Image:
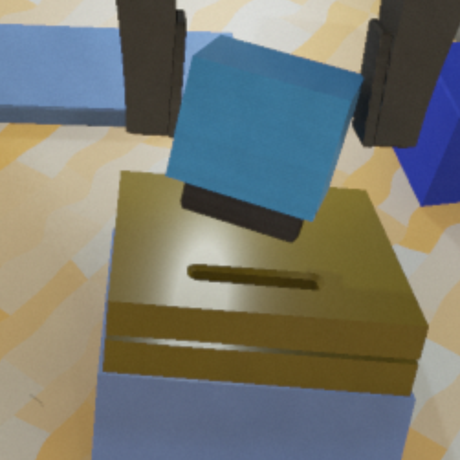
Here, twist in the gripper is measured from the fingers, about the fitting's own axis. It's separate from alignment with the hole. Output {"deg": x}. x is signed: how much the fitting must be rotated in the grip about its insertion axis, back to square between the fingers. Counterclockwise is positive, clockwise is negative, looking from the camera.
{"deg": 17}
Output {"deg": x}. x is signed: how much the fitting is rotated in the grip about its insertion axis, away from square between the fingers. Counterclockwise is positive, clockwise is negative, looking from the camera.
{"deg": -17}
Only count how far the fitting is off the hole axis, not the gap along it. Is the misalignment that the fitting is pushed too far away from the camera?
No
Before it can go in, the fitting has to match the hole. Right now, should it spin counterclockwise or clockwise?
counterclockwise
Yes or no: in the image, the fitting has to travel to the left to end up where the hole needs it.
No
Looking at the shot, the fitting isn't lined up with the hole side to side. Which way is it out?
Left
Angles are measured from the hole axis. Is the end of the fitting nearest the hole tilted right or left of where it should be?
left
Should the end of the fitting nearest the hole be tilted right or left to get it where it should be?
right
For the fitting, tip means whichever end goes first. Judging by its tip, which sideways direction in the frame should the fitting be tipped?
Right
